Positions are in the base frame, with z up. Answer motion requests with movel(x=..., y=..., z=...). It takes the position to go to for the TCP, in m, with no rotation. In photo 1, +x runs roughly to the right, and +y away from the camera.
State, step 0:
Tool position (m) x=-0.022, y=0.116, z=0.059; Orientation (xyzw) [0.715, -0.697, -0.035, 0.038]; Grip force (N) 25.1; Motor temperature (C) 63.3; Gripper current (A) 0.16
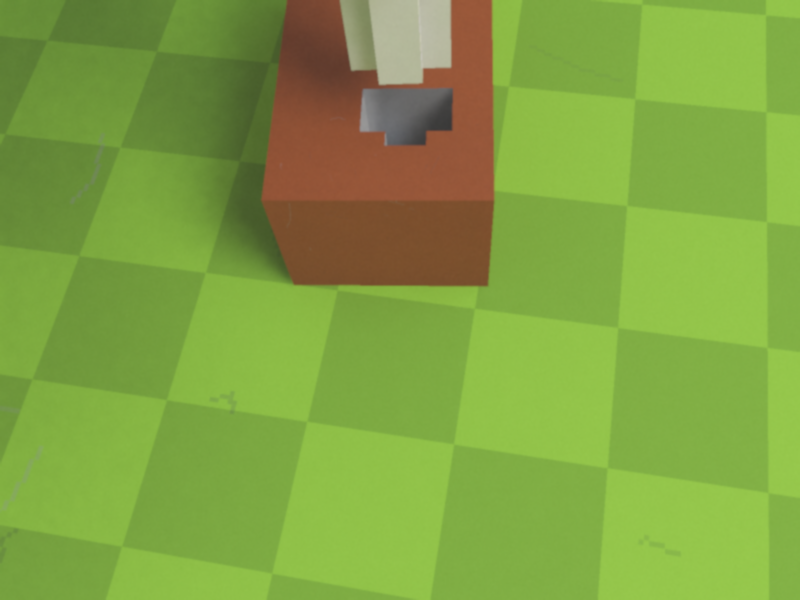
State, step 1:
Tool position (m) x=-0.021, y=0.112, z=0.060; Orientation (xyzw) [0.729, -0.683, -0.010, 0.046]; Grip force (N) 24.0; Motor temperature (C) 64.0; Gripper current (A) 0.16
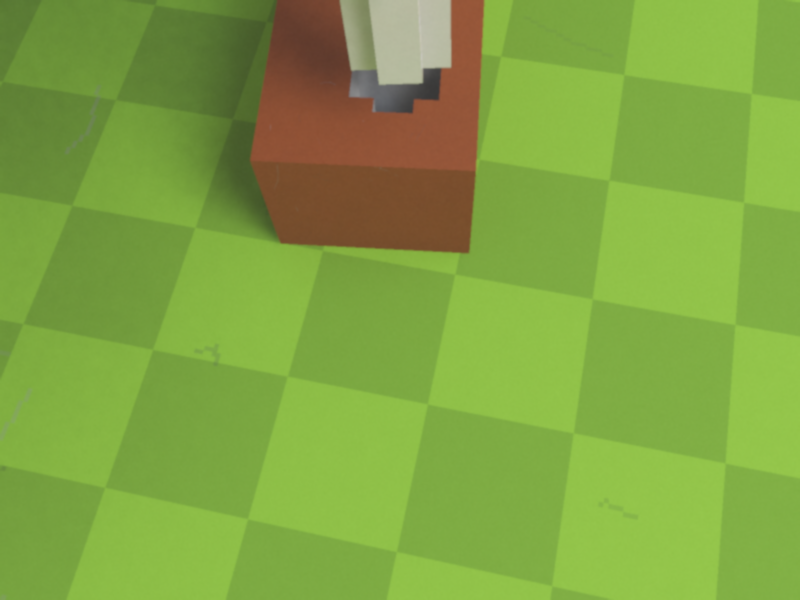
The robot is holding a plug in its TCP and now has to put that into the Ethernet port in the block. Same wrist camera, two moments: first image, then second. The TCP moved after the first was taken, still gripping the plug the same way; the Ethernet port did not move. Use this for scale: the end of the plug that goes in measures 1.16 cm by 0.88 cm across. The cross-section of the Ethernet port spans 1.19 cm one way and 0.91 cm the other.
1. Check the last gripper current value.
0.16 A
